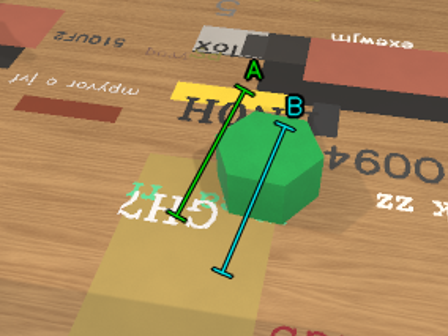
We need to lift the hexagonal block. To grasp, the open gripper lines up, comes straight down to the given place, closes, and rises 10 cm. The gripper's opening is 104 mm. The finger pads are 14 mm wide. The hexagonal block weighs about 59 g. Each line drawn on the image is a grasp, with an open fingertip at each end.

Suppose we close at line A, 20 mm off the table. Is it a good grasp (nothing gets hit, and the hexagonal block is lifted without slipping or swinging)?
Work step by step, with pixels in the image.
Open fingertips: [176, 216] and [244, 90]
Way in: clear.
The fingers overlap it by 10 mm from their tips.
They only catch its edge, so the first finger pushes it aside.
Answer: No.
